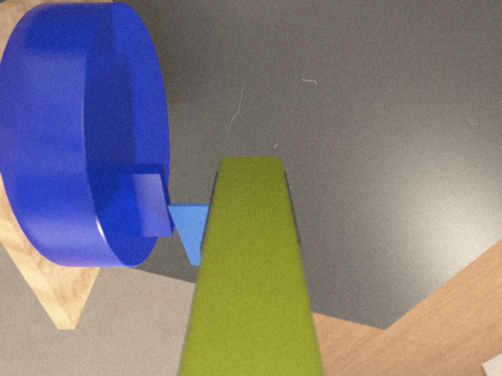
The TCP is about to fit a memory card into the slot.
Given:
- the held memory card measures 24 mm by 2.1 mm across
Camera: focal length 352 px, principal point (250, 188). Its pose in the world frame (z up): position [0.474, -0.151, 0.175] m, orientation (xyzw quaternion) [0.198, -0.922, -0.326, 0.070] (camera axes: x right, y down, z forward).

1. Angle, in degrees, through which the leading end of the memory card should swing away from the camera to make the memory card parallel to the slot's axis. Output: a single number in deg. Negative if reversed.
-32.2
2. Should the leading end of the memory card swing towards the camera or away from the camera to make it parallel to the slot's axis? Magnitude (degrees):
32.2° towards
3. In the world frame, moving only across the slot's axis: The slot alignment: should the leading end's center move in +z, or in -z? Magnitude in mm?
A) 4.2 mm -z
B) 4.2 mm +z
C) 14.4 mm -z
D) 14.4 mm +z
A
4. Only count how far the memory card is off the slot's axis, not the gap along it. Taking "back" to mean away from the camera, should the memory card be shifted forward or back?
forward
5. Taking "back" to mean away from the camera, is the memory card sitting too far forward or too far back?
too far back
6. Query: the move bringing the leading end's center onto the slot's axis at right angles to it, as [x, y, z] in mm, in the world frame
[4.7, -10.5, -4.2]
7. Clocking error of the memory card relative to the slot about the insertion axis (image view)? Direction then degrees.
CW 12.1 deg
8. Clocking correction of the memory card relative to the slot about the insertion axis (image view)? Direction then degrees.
CCW 12.1 deg
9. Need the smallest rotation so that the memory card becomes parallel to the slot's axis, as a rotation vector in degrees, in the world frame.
[10, -22, -22]
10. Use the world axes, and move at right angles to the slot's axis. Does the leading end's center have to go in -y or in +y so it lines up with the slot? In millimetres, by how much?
10.5 mm -y
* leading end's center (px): (181, 234)
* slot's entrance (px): (168, 202)
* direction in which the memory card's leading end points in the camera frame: [-0.85, 0.03, 0.53]
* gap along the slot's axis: 3.7 mm
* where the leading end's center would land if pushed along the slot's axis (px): (170, 234)
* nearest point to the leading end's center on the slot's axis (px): (179, 202)
